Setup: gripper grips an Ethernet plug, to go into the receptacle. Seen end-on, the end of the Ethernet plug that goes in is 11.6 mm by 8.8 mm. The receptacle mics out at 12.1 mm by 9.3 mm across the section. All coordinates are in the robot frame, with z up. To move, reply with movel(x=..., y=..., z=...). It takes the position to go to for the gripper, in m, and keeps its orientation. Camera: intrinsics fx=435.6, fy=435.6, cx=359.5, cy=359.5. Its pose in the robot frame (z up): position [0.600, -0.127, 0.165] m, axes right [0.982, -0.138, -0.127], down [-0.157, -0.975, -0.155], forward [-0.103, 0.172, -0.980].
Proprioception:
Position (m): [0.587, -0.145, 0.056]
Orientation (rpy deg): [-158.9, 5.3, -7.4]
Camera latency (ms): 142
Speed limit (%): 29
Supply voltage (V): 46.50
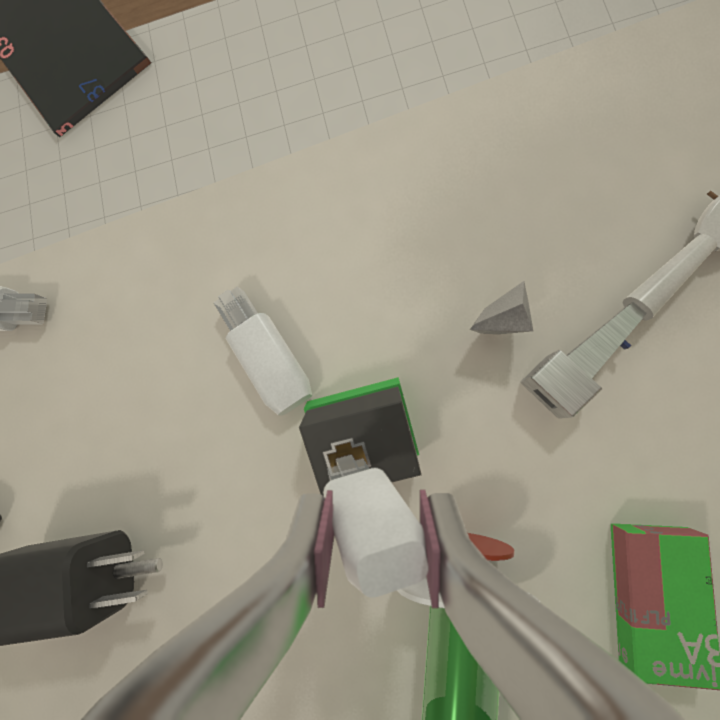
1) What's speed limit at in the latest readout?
29%
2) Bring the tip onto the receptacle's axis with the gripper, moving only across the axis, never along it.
movel(x=0.587, y=-0.144, z=0.057)
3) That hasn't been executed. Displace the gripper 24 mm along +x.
movel(x=0.611, y=-0.145, z=0.056)
